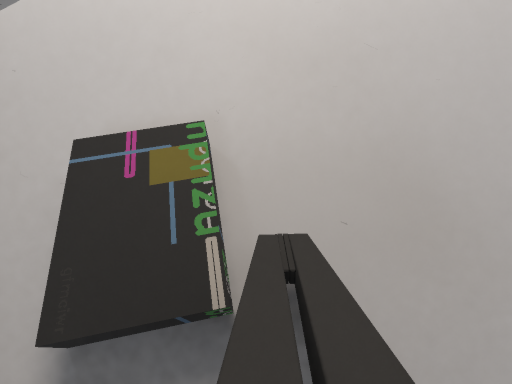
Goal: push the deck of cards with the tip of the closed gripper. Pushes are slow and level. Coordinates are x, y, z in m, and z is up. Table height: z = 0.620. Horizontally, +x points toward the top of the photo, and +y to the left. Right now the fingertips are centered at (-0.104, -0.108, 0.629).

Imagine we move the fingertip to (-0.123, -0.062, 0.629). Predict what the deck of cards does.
It slides, and turns clockwise by about 35° (seen from above).

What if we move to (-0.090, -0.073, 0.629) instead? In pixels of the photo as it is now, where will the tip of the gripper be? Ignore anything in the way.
(197, 207)
